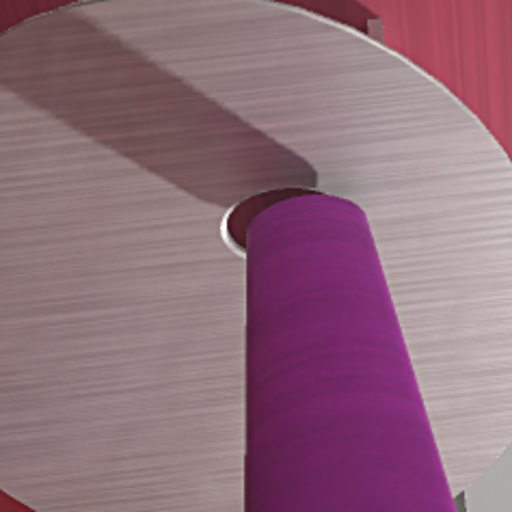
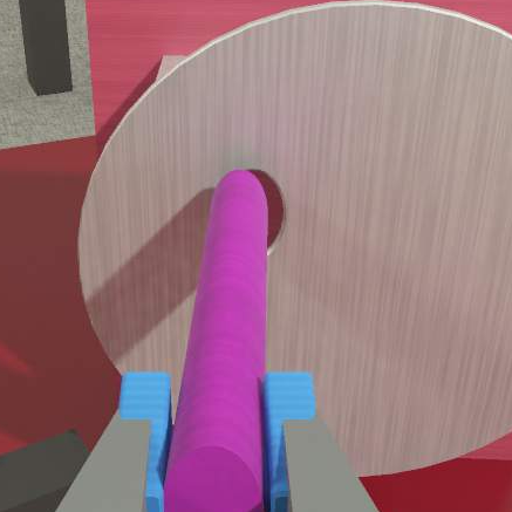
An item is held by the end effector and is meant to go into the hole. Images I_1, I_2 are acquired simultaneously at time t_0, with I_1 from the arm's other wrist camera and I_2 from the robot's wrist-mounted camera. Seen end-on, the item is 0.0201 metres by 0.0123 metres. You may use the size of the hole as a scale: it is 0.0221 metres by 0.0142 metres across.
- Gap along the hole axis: 7 mm
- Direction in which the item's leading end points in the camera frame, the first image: [-0.20, -0.52, 0.83]
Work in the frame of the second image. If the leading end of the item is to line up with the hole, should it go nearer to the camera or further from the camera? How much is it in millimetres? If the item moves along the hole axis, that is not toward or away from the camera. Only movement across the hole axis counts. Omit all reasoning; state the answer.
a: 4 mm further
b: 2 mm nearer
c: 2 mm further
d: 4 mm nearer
a
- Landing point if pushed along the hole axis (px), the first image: (310, 211)
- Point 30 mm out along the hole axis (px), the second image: (247, 289)
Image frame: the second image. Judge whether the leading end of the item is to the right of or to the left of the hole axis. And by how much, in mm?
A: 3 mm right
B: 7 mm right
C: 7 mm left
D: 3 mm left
D
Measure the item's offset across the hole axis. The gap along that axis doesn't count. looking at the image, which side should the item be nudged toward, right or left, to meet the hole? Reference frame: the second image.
right
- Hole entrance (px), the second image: (251, 216)
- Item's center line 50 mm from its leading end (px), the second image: (229, 324)
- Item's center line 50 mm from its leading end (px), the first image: (336, 425)
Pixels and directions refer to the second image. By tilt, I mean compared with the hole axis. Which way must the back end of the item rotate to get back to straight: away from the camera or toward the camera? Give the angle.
Away from the camera, 7°
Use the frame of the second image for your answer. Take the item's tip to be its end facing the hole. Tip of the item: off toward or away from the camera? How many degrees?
Away, 7°
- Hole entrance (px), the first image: (288, 227)
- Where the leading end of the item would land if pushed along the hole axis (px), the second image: (240, 198)
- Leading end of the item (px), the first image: (307, 230)
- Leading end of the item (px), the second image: (239, 214)
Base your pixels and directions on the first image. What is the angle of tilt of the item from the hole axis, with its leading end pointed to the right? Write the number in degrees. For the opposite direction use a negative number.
-7
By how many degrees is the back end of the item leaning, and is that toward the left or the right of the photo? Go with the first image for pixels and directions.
7°, toward the right.
